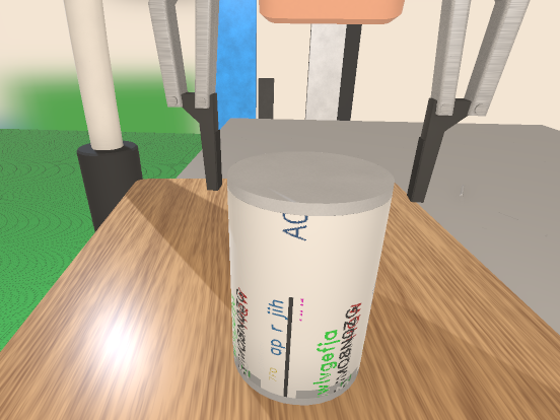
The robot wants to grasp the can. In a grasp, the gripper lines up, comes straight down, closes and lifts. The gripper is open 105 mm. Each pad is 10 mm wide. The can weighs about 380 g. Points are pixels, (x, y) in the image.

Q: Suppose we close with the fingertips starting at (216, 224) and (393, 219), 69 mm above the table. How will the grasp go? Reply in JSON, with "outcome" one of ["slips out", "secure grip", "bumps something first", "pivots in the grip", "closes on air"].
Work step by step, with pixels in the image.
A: Way in: clear.
The fingers overlap it by 41 mm from their tips.
They meet a corner or a slope.
That's too steep for friction to hold.
Answer: {"outcome": "slips out"}
